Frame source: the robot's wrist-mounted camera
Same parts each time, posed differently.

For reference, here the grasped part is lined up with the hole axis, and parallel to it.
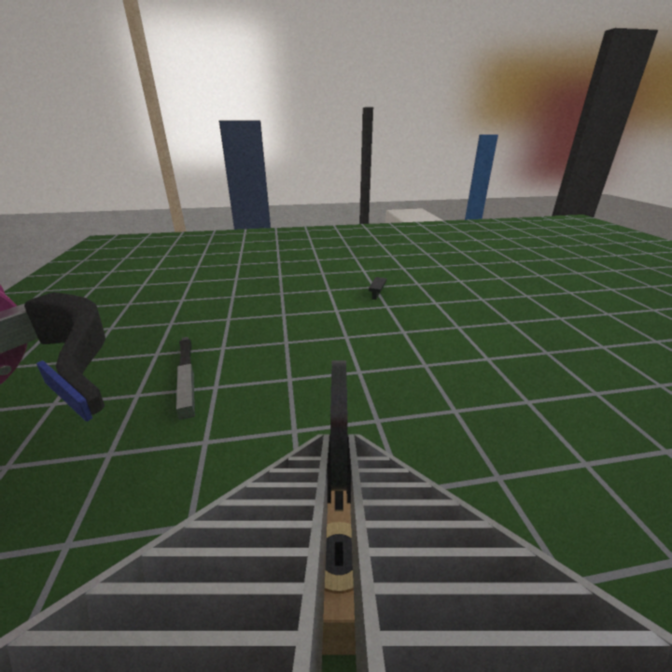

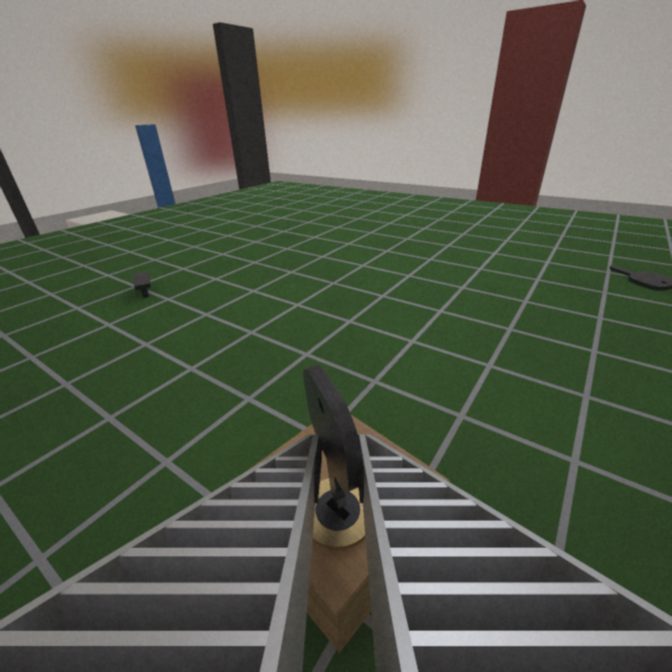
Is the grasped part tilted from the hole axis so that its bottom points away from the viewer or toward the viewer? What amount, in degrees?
away, 2°
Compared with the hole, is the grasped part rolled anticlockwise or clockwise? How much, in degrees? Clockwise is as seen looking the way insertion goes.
clockwise, 22°
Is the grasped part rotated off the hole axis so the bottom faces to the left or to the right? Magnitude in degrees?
right, 3°
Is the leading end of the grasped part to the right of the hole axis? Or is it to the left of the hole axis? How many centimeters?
right, 0.07 cm
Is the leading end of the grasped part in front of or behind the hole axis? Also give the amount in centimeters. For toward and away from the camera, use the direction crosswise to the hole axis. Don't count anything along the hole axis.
behind, 0.14 cm
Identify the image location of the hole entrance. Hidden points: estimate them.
(337, 508)
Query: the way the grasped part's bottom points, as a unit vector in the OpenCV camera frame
[0.07, 0.83, 0.56]
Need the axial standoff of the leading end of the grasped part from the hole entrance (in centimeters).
0.02 cm

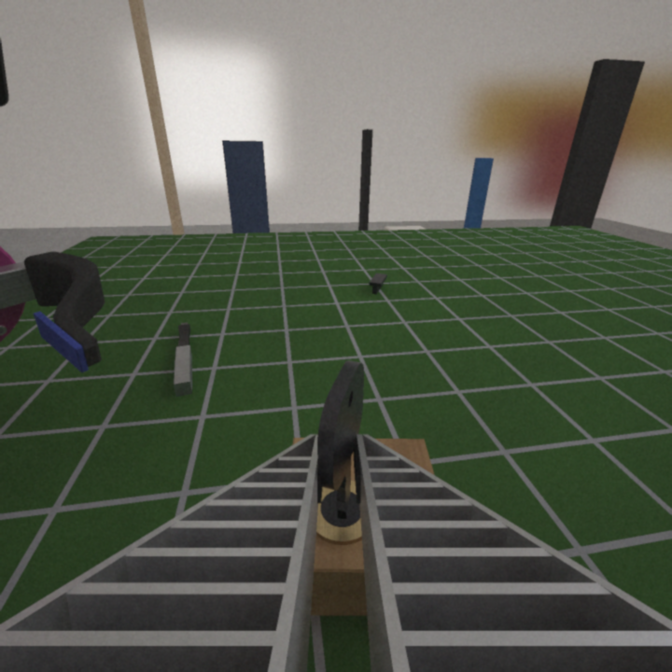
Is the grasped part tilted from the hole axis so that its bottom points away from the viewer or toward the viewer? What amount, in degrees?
away, 3°
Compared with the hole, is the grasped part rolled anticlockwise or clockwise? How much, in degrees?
clockwise, 17°
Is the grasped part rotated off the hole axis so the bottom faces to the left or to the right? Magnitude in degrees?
right, 1°
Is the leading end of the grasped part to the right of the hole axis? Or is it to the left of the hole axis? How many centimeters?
right, 0.03 cm
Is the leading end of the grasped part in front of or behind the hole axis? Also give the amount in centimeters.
in front, 0.45 cm
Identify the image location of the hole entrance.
(341, 507)
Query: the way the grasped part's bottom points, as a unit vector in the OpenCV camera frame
[0.00, 0.86, 0.50]
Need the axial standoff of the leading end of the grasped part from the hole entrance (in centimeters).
0.58 cm

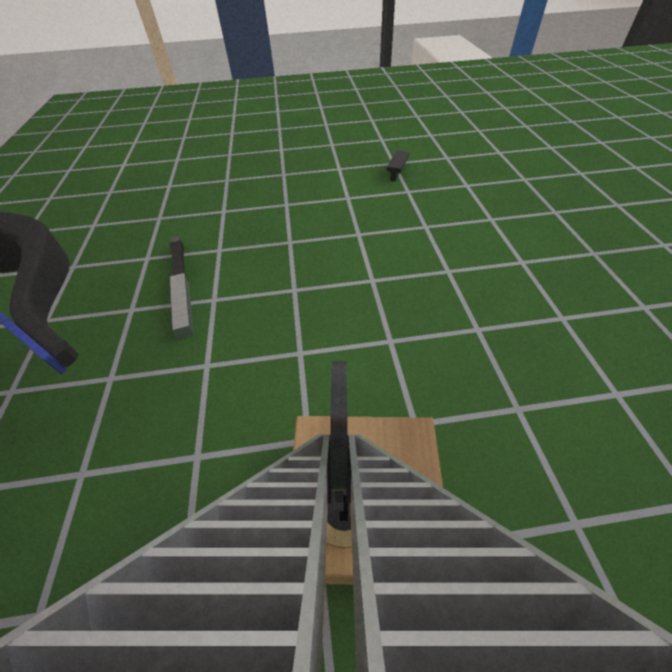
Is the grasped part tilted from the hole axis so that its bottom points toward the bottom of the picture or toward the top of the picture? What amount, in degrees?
down, 20°
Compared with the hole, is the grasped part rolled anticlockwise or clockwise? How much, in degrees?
anticlockwise, 2°
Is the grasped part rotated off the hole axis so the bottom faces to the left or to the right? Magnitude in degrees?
left, 2°
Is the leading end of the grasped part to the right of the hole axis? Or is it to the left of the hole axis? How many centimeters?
left, 0.13 cm
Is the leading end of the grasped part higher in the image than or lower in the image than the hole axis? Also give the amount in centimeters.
lower, 0.24 cm
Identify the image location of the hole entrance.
(343, 507)
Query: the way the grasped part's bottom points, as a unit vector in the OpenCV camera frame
[0.00, 0.86, 0.50]
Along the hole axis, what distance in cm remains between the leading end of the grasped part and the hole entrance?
Unclear from nearly end-on: roughly 0.40 to 1.80 cm. A look from the side would help.

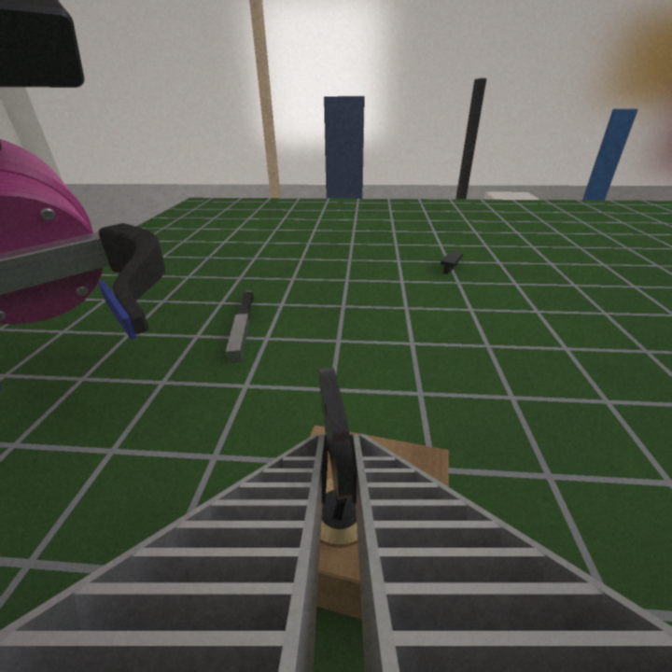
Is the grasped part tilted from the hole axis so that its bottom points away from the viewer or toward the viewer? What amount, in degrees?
away, 6°
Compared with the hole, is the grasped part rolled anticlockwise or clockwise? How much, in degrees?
anticlockwise, 24°
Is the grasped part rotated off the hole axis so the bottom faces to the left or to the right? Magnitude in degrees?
right, 1°
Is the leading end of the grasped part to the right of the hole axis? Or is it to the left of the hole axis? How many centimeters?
left, 0.01 cm
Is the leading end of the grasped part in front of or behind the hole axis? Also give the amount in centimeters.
0.00 cm
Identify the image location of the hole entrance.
(339, 508)
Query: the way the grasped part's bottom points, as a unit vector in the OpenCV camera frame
[0.03, 0.78, 0.63]
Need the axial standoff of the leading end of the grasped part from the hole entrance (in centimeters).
0.47 cm

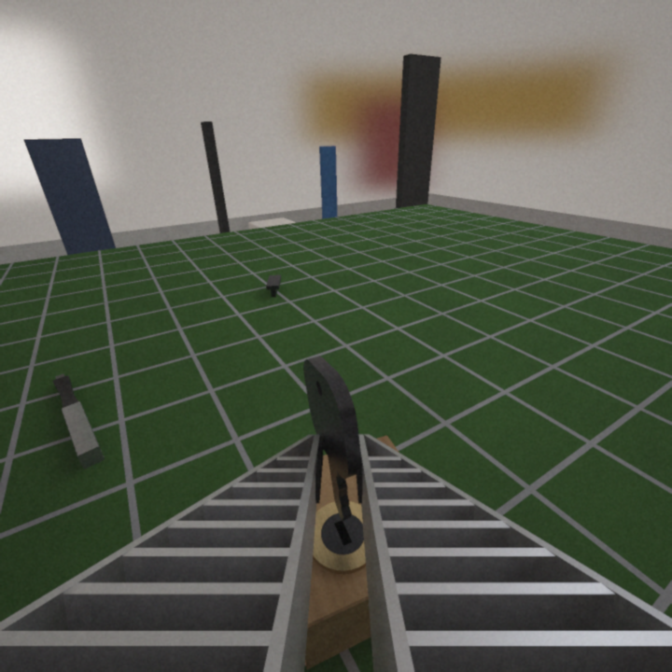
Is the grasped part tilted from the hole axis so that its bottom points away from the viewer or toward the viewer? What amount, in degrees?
toward, 8°
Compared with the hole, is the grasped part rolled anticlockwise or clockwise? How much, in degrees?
anticlockwise, 2°
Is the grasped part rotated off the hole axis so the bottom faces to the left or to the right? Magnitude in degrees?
right, 5°
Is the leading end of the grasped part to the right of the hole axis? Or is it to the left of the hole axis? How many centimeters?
right, 0.07 cm
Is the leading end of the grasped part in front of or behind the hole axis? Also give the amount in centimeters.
in front, 0.17 cm
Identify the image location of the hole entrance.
(343, 532)
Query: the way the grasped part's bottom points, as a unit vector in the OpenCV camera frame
[0.12, 0.93, 0.34]
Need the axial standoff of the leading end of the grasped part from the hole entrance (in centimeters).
1.04 cm

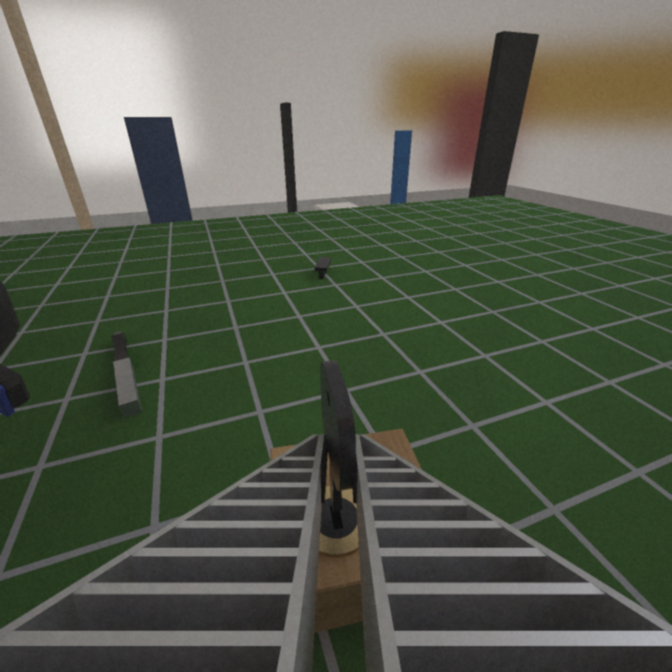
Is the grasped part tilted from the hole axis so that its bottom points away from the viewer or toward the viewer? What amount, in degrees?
0°
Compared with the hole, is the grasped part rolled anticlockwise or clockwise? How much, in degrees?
0°
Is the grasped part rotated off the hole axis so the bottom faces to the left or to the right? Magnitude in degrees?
0°
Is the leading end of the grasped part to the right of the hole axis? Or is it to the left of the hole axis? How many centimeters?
right, 0.01 cm
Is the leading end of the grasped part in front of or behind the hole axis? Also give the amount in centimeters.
0.00 cm
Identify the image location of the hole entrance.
(336, 516)
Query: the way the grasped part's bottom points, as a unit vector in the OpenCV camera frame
[0.00, 0.86, 0.50]
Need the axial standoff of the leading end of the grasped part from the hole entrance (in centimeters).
0.44 cm

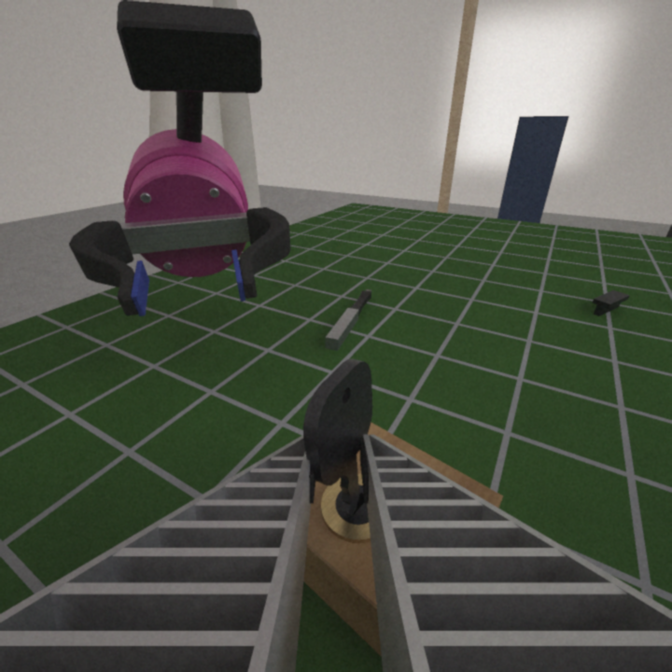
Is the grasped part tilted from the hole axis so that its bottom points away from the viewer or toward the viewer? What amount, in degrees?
toward, 3°
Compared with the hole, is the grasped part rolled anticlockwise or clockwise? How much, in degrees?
anticlockwise, 10°
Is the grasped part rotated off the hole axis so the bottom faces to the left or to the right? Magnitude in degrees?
right, 4°
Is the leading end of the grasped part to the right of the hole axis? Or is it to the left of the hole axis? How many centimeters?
left, 0.21 cm
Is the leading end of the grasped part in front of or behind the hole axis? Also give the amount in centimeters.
in front, 0.36 cm
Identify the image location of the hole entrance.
(357, 503)
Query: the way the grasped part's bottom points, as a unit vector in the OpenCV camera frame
[0.07, 0.89, 0.45]
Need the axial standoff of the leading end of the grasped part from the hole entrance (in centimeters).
0.18 cm
